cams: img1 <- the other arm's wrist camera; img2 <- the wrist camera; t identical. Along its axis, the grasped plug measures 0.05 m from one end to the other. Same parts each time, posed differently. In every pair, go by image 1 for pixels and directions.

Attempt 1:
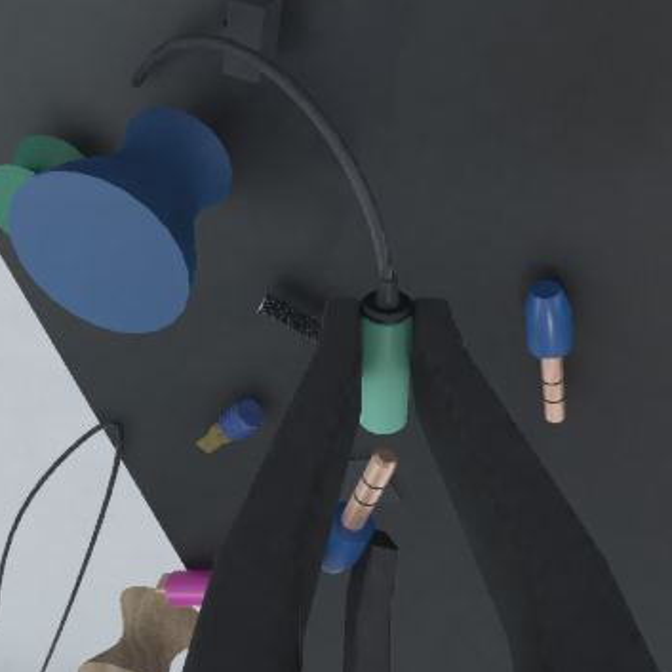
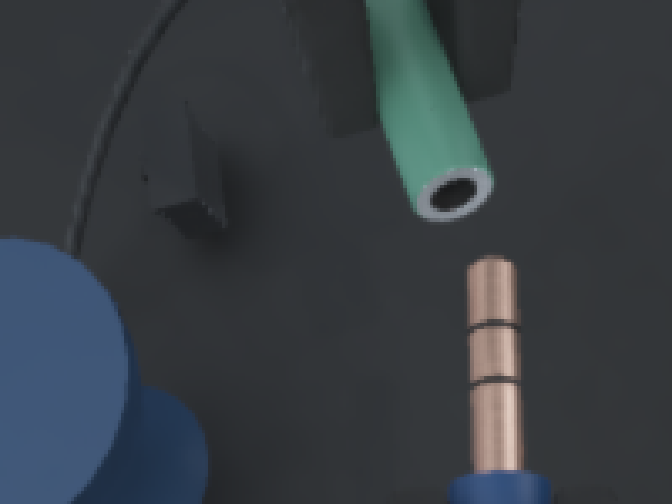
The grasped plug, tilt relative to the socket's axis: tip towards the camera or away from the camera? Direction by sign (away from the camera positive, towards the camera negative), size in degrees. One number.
-7
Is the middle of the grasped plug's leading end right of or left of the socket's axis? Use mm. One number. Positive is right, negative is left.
1.4
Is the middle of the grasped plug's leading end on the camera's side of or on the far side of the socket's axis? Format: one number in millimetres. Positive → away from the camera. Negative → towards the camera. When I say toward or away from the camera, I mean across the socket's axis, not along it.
0.0
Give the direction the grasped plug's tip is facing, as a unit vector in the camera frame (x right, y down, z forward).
[0.27, -0.67, -0.69]

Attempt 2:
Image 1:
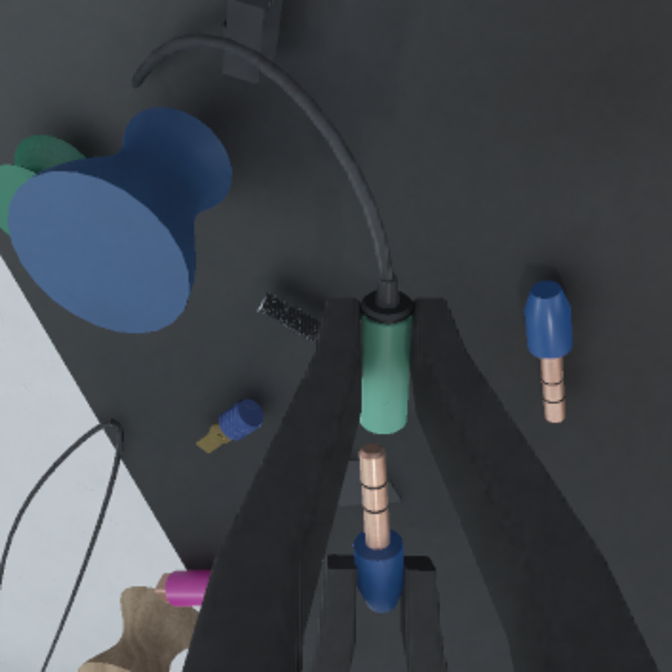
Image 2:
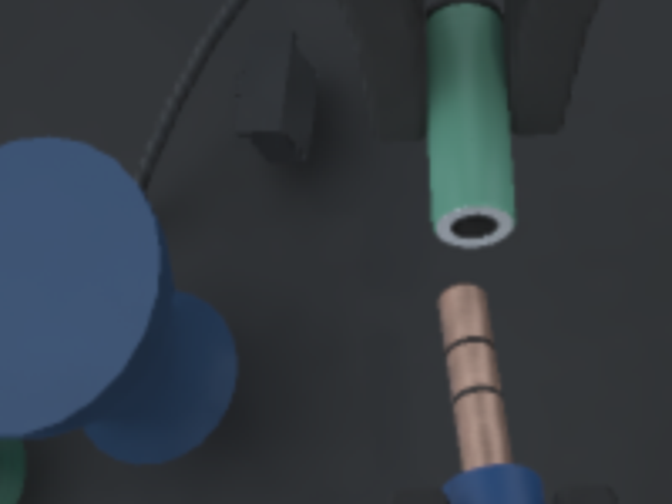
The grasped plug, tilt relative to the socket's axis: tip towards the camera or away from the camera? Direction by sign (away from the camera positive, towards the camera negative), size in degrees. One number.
8
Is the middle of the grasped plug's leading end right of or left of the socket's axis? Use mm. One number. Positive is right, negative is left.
-2.3
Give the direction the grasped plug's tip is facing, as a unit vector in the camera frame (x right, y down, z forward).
[-0.07, -0.87, -0.49]

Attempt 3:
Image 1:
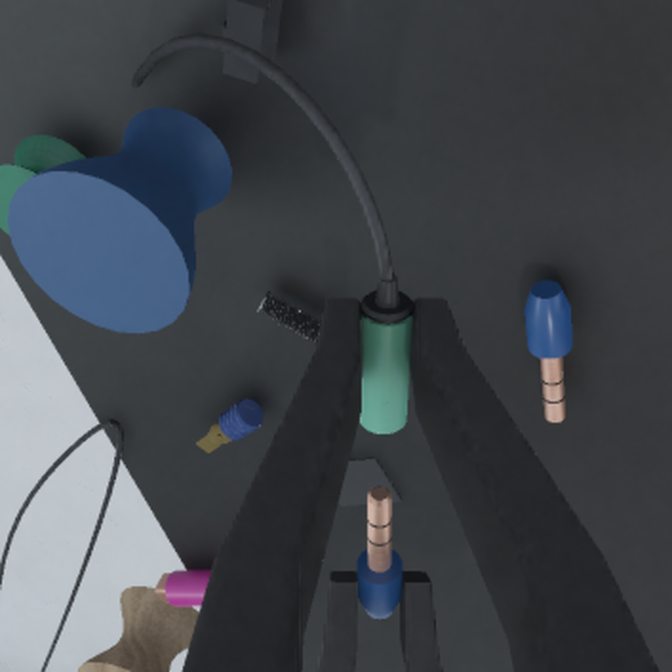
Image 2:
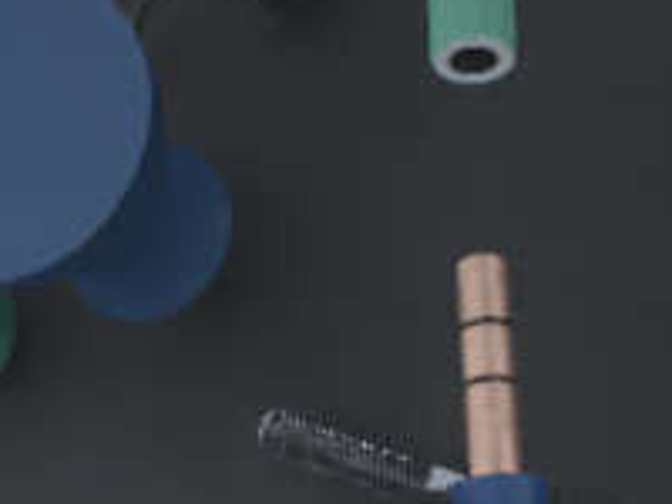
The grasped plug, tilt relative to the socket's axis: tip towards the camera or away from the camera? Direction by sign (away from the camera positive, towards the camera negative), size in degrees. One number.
-3
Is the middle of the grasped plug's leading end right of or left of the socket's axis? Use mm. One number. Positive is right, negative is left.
-0.1
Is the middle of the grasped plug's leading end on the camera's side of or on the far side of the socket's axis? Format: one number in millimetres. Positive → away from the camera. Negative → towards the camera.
1.5
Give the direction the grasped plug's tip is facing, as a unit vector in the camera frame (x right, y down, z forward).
[-0.03, -0.76, -0.65]

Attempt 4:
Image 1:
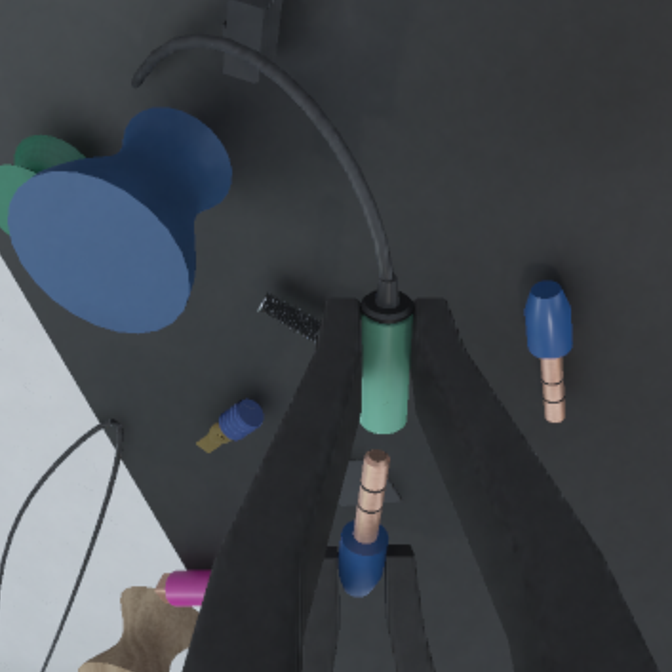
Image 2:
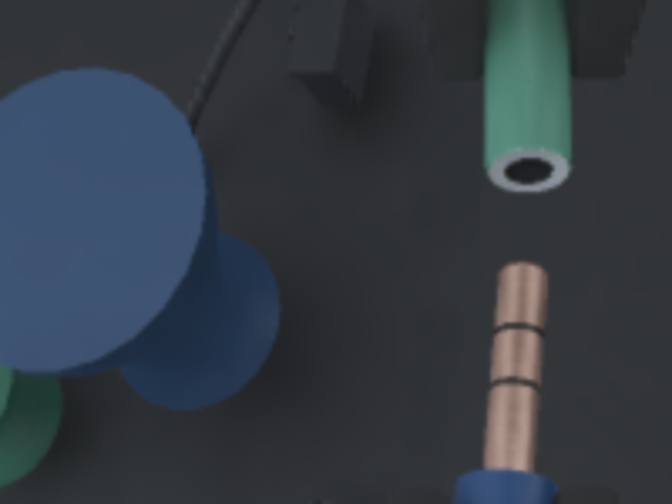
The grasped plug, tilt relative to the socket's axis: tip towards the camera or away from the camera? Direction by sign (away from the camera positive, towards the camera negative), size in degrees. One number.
0
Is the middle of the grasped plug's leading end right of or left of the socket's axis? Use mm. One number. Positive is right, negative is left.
-0.8
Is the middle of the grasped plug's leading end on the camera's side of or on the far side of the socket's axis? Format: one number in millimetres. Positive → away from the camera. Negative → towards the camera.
1.4
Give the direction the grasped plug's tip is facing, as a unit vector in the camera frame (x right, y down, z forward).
[0.09, -0.79, -0.61]
